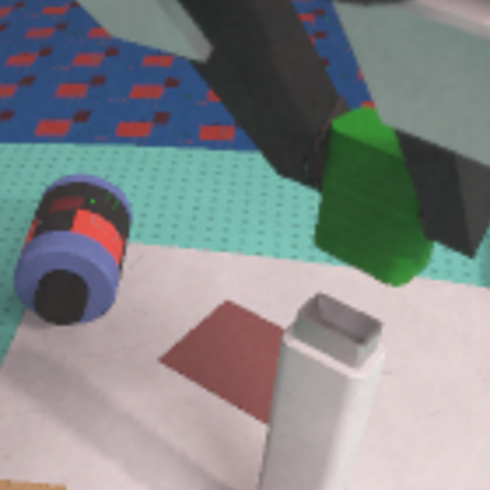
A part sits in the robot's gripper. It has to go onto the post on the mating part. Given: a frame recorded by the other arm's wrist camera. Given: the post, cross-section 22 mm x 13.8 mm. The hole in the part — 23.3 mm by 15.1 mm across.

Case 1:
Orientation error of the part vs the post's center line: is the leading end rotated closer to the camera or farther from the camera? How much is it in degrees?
0°
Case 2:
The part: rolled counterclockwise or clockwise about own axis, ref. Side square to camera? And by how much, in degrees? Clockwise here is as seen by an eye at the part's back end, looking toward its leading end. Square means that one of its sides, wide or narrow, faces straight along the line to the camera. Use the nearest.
24° clockwise
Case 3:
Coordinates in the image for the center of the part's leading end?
(371, 251)
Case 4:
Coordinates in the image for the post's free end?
(340, 318)
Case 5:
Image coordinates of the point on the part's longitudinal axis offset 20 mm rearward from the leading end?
(385, 184)
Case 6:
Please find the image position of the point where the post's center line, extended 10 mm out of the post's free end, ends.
(346, 290)
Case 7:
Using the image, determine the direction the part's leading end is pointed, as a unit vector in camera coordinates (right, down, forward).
[-0.04, 0.67, 0.74]
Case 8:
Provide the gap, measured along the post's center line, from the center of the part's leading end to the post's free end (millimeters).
24.6
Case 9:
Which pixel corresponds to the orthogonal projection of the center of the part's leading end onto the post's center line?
(355, 245)
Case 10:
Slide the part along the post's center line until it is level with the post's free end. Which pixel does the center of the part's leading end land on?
(354, 325)
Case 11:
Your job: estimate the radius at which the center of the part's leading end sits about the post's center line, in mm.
4.4
